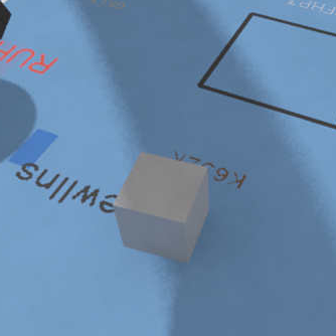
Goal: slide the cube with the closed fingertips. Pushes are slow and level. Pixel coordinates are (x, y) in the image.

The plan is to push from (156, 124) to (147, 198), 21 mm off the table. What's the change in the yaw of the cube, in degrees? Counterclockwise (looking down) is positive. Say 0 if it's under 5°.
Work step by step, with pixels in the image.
In the image, it goes mostly down.
The center of mass is at (164, 208). Projected to the push's height, it's at (163, 202).
The push's line passes left of the center of mass.
Pushing down, left of the center of mass, turns it counterclockwise.
Answer: 31
